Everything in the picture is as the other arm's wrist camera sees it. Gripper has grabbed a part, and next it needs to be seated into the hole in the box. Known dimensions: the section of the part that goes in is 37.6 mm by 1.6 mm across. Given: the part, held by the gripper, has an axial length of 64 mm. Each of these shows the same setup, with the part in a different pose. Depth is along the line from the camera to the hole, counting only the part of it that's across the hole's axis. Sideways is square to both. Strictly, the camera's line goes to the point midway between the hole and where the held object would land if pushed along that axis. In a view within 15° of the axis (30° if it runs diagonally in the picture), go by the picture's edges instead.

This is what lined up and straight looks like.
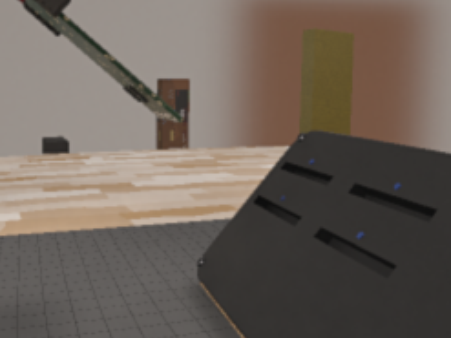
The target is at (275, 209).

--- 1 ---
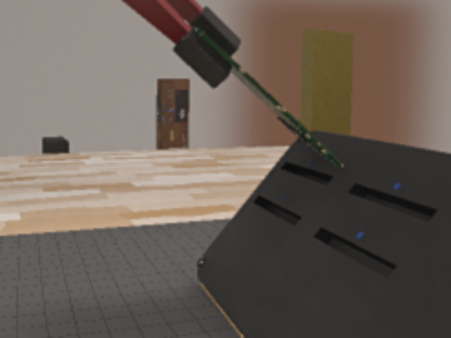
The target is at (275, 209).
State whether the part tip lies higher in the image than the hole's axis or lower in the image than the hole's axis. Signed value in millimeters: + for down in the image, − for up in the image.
-27

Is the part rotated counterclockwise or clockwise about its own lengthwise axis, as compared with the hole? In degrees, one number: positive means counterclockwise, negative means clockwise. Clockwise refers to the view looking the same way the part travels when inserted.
-11

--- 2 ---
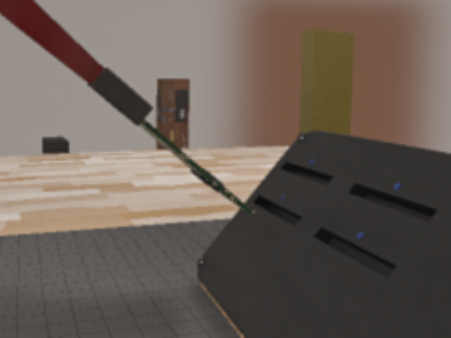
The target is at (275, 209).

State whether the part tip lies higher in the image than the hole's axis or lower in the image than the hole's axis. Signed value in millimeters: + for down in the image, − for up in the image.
7

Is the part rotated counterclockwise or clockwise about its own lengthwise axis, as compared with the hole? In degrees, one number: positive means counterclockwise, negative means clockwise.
-1

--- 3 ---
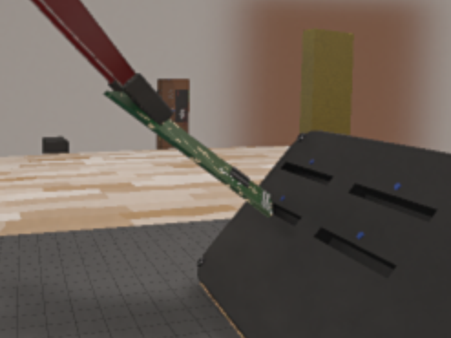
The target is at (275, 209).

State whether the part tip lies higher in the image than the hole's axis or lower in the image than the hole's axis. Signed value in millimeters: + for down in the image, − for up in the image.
0

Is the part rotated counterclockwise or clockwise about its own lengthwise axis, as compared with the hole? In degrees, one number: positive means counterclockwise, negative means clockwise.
-12

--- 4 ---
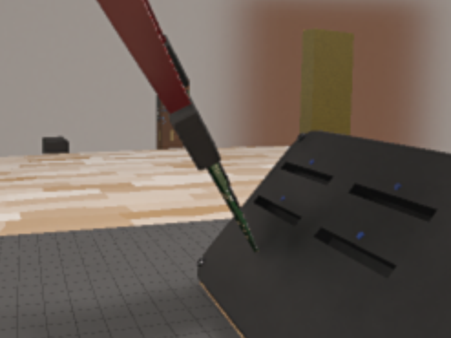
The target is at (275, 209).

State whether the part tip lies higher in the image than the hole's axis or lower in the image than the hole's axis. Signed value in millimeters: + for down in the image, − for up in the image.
10

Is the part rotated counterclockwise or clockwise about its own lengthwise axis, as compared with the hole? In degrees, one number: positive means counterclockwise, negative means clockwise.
-18
